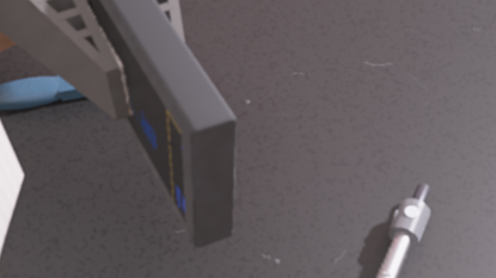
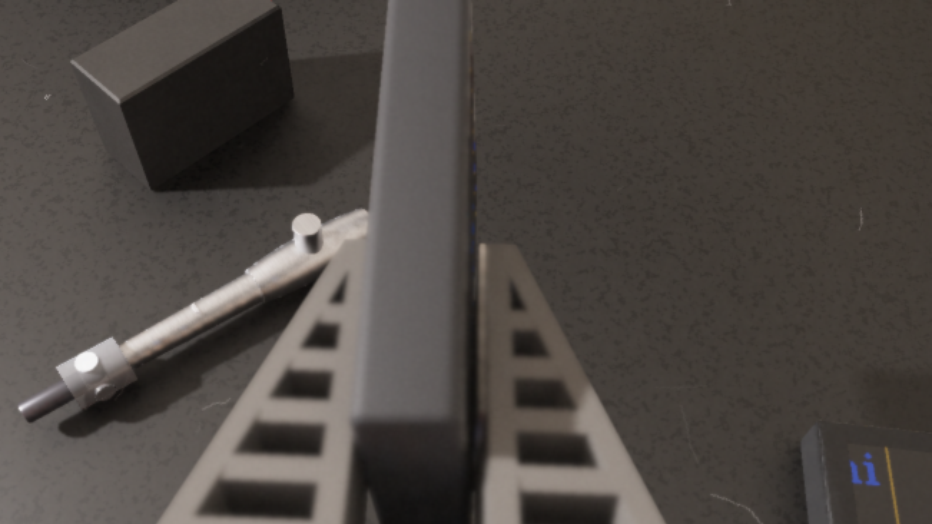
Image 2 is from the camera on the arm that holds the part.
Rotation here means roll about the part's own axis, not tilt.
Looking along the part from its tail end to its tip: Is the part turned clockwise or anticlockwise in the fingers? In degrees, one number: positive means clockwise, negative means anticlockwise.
-4.6
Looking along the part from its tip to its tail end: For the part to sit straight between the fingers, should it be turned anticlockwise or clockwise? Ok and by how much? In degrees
Anticlockwise, 4.6°
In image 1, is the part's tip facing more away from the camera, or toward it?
Toward
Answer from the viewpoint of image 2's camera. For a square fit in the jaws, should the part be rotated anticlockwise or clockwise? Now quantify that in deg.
Clockwise, 4.6°
